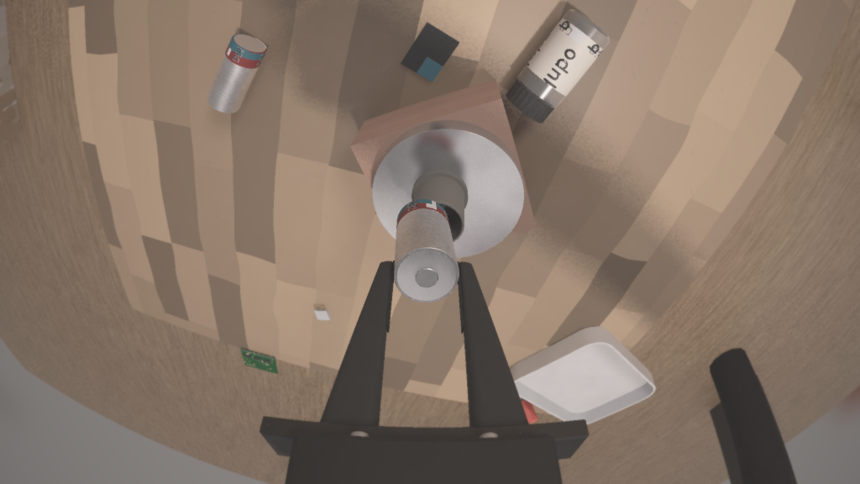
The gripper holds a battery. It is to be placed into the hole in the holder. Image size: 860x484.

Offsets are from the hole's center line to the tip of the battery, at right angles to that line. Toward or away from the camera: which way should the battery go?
Away from the camera
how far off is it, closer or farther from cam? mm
closer, 5.1 mm
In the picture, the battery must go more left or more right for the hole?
More right
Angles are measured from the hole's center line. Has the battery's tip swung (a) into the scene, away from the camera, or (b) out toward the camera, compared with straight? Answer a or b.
a
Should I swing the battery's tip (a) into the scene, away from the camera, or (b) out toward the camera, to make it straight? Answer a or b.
b
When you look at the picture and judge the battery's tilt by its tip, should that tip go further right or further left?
The tip should go further right.
